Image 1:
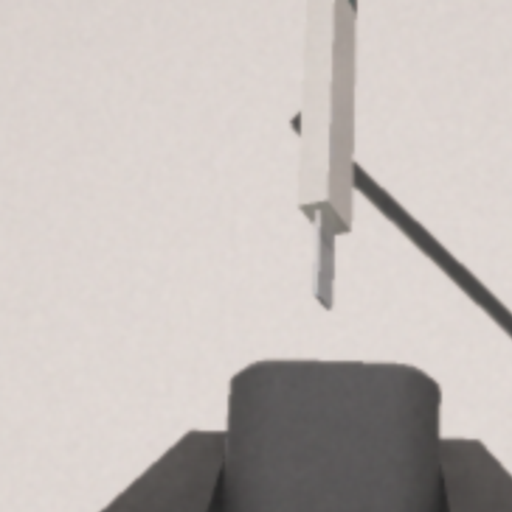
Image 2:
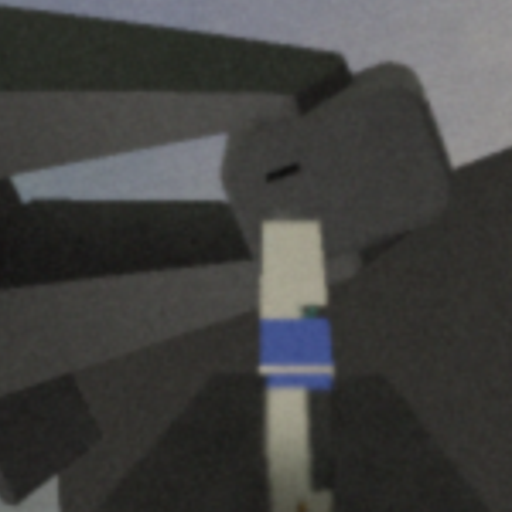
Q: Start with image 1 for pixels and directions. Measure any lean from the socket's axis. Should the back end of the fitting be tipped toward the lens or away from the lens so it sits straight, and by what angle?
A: Toward the lens, 2°
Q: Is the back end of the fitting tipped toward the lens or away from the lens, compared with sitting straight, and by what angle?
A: Away from the lens, 2°
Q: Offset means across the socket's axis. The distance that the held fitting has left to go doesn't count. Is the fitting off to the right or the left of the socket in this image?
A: The right
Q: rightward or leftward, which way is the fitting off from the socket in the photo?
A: rightward
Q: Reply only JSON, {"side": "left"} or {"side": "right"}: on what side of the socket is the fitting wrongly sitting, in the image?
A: {"side": "right"}
